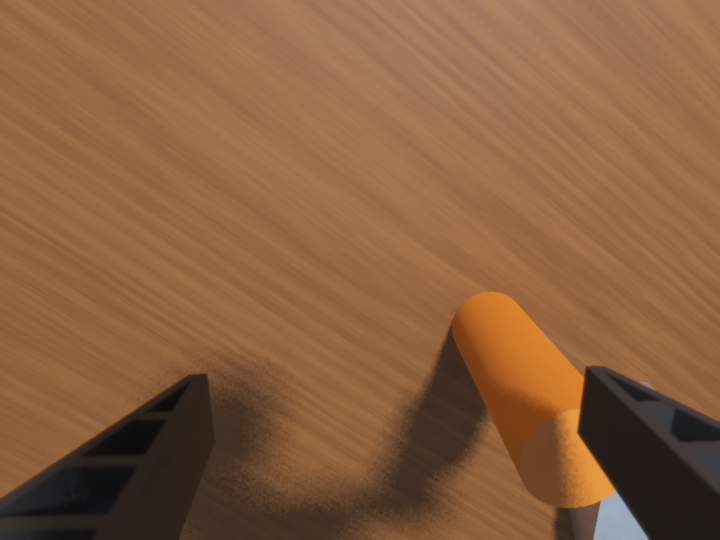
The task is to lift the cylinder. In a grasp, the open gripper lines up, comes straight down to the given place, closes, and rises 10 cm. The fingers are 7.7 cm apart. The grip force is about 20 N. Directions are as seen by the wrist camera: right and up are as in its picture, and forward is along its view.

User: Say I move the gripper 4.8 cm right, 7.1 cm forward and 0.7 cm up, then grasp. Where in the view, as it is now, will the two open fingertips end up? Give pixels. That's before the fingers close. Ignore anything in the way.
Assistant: [409, 334] and [630, 329]

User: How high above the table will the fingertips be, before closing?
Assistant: 3.4 cm

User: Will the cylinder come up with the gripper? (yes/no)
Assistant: yes
